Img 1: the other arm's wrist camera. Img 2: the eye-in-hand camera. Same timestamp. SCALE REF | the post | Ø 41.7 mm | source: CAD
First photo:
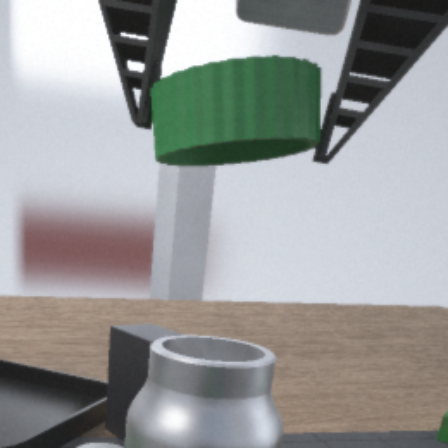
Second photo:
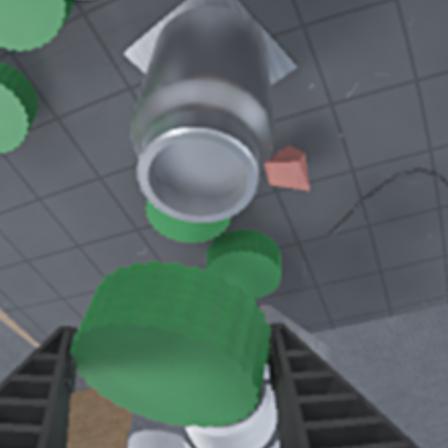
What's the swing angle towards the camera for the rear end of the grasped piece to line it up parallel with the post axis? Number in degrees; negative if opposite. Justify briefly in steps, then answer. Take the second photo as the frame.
Leading end at (180, 324)
10 mm back along its center line: (170, 355)
If it were straight, that would be at (177, 356)
The difference has a component of 0.1 px nearer to the camera
At about 2.02 px/mm, that's 0.1 / 2.02 = 0.0 mm
Its rear end leans asin(0.0 / 10) = 0° that way
Final answer: 0

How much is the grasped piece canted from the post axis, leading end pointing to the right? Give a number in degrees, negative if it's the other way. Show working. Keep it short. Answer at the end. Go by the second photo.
Leading end at (180, 324)
10 mm back along its center line: (170, 355)
If it were straight, that would be at (177, 356)
The difference has a component of 6.2 px to the left
At about 3.97 px/mm, that's 6.2 / 3.97 = 1.6 mm
Its rear end leans asin(1.6 / 10) = 9° that way, so its leading end points to the right
Final answer: 9

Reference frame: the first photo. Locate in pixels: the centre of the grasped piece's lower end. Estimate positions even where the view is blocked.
(235, 153)

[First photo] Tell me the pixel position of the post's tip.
(213, 348)

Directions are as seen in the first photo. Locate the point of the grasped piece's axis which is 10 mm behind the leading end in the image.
(234, 115)

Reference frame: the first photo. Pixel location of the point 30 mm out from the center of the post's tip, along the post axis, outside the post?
(224, 254)

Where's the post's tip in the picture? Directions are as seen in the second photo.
(197, 180)

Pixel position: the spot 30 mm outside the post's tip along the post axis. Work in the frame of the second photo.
(190, 244)

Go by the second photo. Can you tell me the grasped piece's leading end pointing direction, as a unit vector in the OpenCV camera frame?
[0.27, -0.70, 0.66]

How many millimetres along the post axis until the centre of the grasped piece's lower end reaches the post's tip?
58.8 mm

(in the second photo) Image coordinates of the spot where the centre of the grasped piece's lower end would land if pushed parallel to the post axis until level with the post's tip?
(197, 179)

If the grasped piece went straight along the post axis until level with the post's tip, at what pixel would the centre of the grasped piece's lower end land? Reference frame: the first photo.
(213, 348)

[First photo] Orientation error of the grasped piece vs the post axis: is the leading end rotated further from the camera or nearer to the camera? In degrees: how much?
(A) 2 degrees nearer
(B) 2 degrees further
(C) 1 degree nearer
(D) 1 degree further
A

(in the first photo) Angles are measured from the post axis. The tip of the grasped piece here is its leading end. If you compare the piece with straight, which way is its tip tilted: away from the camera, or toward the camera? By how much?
Toward the camera, 2 degrees
